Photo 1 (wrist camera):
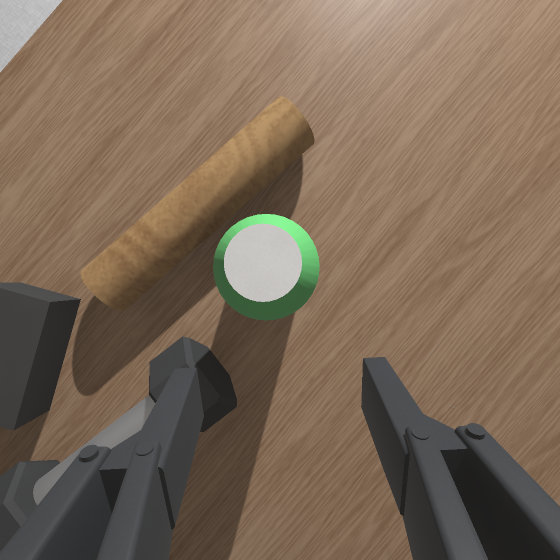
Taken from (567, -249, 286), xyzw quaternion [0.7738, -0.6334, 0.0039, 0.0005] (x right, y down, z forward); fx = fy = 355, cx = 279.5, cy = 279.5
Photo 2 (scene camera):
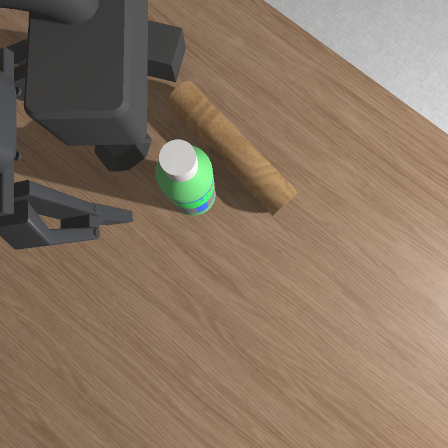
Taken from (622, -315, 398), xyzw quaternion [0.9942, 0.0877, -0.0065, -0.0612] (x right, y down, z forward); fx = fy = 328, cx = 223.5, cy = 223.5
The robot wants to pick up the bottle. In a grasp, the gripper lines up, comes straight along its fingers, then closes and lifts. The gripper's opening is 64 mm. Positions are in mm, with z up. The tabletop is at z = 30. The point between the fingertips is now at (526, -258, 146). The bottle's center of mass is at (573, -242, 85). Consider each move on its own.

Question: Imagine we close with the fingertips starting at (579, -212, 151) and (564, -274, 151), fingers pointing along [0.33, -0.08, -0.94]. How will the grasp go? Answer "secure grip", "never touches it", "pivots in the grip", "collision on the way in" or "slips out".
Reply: secure grip

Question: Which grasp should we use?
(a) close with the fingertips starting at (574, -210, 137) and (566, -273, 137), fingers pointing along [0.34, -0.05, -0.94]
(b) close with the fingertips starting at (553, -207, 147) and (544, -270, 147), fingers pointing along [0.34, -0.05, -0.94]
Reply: (a)

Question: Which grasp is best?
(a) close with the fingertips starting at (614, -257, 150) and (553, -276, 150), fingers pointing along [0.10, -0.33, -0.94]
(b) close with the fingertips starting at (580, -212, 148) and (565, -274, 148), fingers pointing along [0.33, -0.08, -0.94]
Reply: (b)
